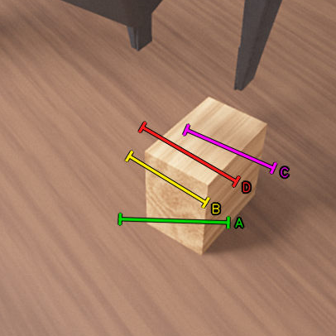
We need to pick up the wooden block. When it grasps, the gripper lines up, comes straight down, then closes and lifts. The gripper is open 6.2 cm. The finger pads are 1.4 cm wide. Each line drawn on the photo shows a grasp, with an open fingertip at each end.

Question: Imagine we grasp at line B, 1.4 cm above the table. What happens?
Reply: A finger hits the wooden block on the way in.
